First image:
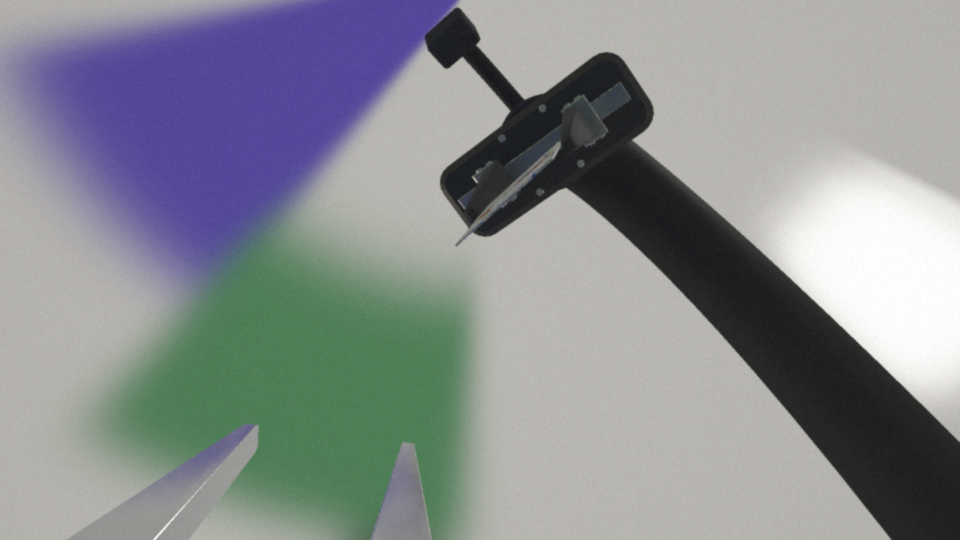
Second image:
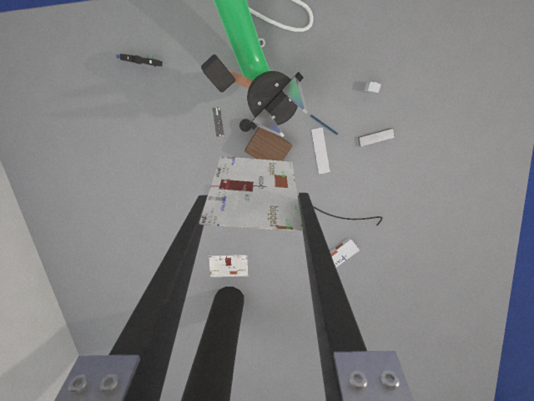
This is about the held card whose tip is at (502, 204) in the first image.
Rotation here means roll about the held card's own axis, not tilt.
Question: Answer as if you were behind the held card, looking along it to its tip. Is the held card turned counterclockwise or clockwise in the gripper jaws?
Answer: Clockwise

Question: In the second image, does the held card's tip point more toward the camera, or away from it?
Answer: Away

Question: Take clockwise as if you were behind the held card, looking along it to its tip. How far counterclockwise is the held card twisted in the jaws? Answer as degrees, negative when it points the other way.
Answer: -7

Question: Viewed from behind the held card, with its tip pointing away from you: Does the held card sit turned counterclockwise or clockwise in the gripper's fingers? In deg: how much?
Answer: Clockwise, 7°

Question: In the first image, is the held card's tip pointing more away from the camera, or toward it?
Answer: Toward

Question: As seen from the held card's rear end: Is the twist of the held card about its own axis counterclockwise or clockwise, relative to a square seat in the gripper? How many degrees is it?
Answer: Clockwise, 7°
